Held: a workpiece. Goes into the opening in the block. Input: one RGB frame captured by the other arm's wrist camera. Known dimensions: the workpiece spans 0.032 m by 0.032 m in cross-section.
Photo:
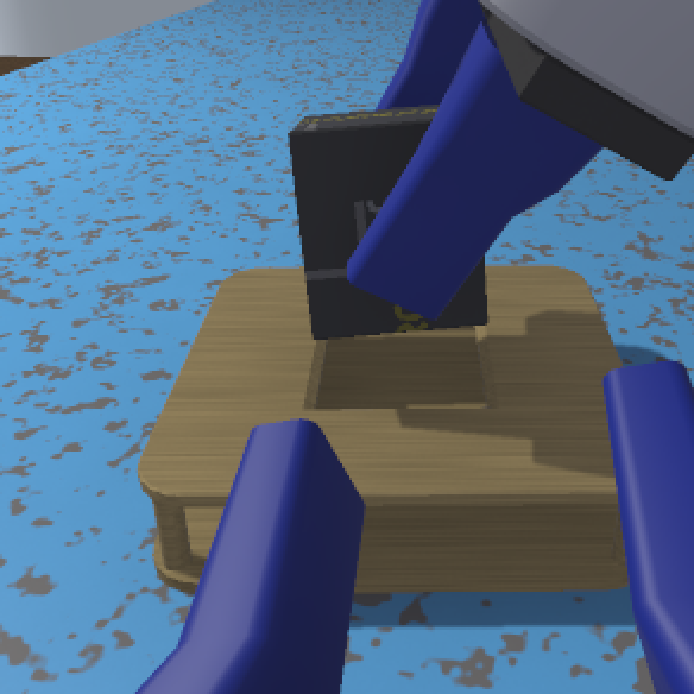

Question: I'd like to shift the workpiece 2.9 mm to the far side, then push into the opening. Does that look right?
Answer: No. Tilt the workpiece's tail end 4° right and 10° to the near side, pivoting on its leading end. Turn it 3° clockwise, as seen from its tail end. Then make that move, and guide it straight in.
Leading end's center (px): x=398, y=307
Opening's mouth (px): x=401, y=359
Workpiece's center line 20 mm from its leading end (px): x=389, y=208
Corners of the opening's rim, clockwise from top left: x=328, y=322, x=475, y=321, x=487, y=402, x=314, y=404
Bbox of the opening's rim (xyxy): [314, 321, 487, 404]
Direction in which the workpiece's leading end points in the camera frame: [0.08, 0.96, 0.28]
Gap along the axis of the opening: 13.7 mm
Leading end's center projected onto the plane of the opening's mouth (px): x=399, y=366
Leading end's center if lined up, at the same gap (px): x=400, y=300
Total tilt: 10°
